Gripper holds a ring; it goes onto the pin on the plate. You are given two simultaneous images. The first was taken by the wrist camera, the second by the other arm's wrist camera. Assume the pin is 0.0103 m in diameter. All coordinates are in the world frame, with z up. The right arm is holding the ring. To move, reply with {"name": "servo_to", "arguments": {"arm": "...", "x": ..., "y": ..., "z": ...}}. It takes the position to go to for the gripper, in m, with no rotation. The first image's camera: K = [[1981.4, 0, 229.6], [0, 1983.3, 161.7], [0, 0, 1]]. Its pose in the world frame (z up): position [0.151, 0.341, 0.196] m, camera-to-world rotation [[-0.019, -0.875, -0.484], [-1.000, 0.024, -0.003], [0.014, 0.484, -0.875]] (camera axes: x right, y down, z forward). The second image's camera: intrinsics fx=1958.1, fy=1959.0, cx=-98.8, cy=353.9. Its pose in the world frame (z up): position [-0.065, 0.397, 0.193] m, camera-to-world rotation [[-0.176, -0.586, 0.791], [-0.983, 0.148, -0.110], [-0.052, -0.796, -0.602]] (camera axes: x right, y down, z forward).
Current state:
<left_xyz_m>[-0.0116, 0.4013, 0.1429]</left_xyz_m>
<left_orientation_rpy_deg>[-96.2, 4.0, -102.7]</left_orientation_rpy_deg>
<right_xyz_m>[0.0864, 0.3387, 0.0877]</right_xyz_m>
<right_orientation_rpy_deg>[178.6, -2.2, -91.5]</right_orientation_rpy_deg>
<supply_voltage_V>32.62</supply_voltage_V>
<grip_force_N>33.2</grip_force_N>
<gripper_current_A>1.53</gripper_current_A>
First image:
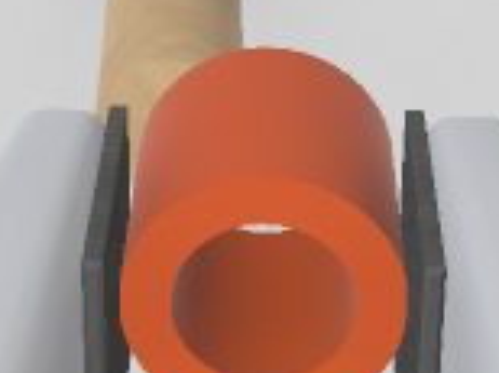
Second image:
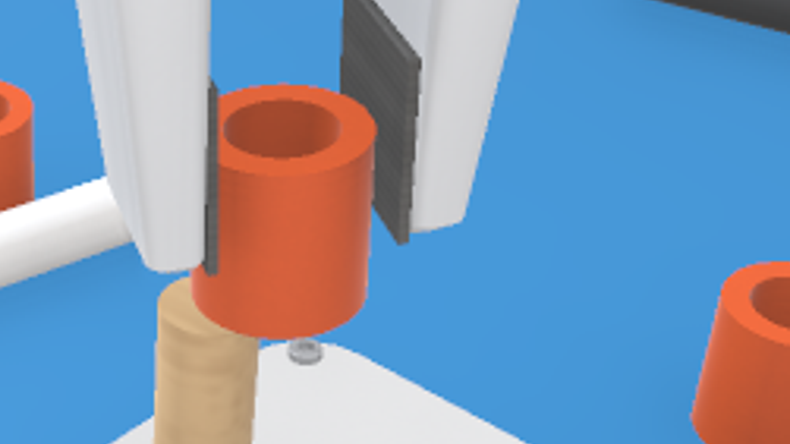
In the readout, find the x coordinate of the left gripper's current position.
-0.0116 m
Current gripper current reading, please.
1.53 A
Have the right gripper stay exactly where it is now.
{"name": "servo_to", "arguments": {"arm": "right", "x": 0.0864, "y": 0.3387, "z": 0.0877}}
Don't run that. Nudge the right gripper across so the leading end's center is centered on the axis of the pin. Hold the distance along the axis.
{"name": "servo_to", "arguments": {"arm": "right", "x": 0.0882, "y": 0.3451, "z": 0.0877}}
